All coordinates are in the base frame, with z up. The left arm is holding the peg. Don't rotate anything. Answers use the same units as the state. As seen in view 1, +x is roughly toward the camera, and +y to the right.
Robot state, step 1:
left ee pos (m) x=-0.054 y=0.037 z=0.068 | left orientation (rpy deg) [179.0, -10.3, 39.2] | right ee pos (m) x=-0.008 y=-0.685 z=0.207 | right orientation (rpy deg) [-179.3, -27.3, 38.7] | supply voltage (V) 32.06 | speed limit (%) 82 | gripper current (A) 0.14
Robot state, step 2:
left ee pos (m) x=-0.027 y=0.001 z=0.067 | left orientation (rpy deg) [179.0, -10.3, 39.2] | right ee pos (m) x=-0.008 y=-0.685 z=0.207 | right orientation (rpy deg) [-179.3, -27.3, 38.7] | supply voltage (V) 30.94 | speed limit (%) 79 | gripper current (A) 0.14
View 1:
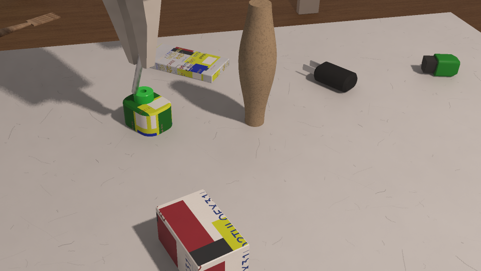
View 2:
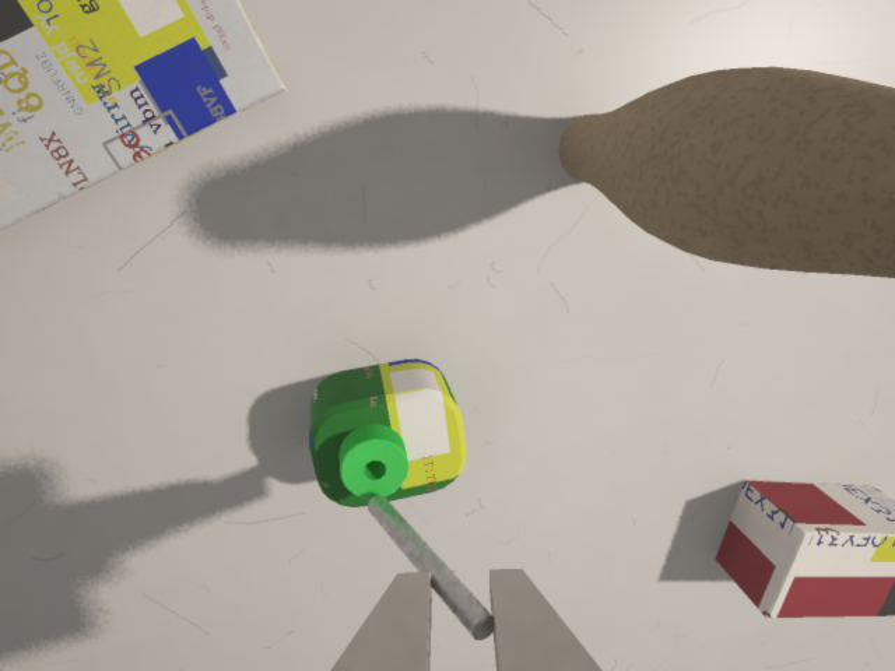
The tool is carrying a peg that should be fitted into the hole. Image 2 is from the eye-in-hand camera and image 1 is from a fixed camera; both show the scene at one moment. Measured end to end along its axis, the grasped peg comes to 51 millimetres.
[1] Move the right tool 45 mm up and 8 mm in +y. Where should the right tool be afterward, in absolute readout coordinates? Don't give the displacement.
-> x=-0.008 y=-0.677 z=0.252
